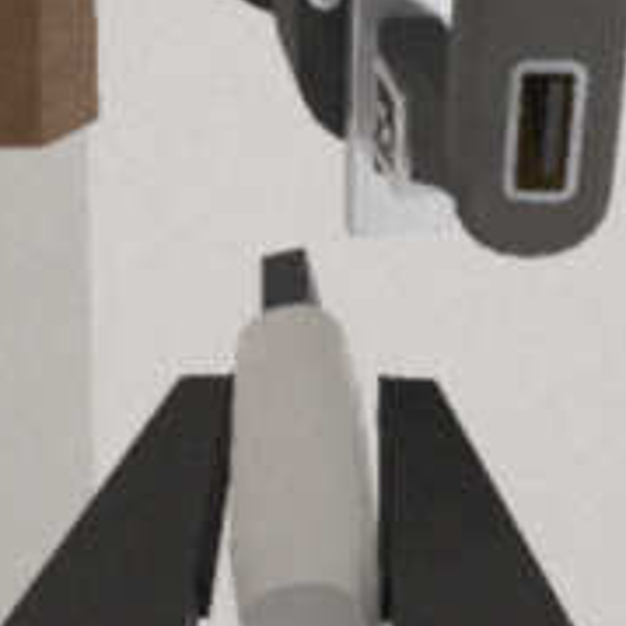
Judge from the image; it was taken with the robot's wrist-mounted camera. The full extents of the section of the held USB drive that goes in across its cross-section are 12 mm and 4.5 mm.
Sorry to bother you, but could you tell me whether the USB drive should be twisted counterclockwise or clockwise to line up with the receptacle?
Clockwise
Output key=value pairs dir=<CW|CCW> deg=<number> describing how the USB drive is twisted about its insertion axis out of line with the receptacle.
dir=CCW deg=13.5
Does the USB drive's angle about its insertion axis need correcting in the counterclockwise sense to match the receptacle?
No.
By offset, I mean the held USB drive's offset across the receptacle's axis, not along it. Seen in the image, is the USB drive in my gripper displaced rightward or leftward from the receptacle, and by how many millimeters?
Leftward, 25.0 mm
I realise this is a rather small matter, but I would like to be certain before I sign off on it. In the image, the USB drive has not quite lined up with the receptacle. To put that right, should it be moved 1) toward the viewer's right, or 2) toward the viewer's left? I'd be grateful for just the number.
1
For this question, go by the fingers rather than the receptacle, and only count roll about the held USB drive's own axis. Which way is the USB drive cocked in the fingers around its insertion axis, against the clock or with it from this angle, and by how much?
Against the clock, 13.5°
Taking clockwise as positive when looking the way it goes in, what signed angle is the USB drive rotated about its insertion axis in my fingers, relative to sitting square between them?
-13.5°
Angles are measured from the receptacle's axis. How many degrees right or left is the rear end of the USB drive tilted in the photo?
4.3° right.
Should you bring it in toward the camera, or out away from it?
In toward the camera
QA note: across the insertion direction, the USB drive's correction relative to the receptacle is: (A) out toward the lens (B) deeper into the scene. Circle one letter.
A
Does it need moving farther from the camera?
No.
